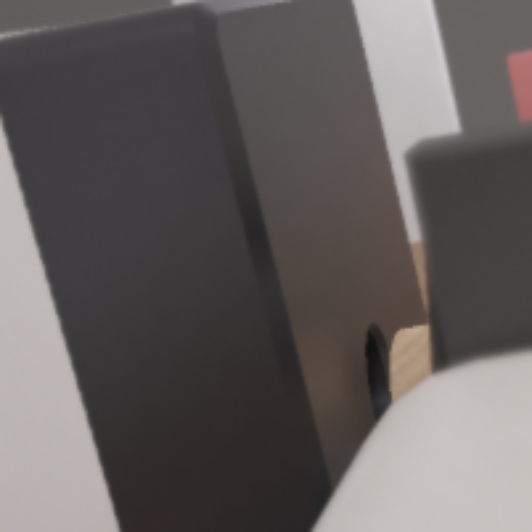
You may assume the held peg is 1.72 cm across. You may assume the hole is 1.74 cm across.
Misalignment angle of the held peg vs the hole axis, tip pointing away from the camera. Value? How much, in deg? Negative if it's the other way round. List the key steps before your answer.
If it were straight, the held peg would be seen about 79° from end-on
It's seen about 73° from end-on
Its rear end leans 79 - 73 = 6° towards the camera, so its tip points away from the camera
So: 6

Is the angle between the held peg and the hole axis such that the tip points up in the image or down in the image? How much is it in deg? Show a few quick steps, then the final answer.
Tip at (408, 385)
10 mm back along its center line: (471, 374)
If it were straight, that would be at (472, 370)
The difference has a component of 3.6 px down in the image
At about 6.61 px/mm, that's 3.6 / 6.61 = 0.5 mm
Its rear end leans asin(0.5 / 10) = 3° that way, so its tip points up in the image
So: Up, 3°
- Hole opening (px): (383, 385)
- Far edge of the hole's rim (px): (394, 382)
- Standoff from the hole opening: 3.9 mm
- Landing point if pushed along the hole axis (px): (382, 391)
